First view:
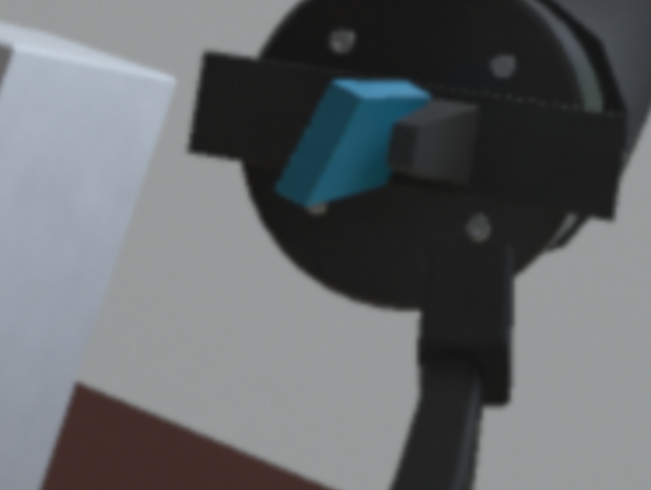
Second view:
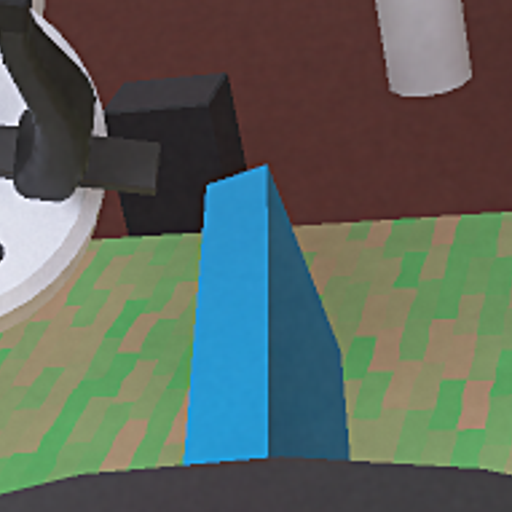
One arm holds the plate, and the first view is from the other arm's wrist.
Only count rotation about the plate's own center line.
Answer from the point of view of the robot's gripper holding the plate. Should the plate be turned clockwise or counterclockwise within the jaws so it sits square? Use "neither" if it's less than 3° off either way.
clockwise
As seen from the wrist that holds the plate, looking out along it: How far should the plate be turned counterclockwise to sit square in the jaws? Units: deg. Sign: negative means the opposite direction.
-19
